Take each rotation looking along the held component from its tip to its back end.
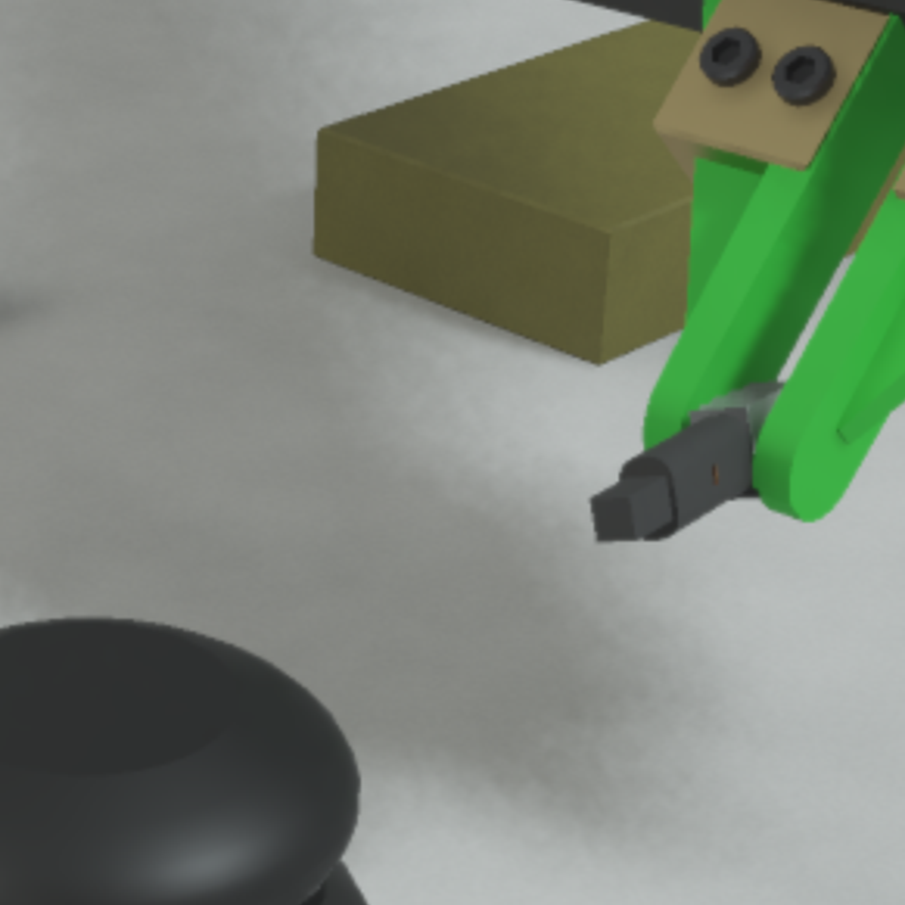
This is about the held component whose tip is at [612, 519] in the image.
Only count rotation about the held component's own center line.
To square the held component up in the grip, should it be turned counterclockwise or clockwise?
Clockwise
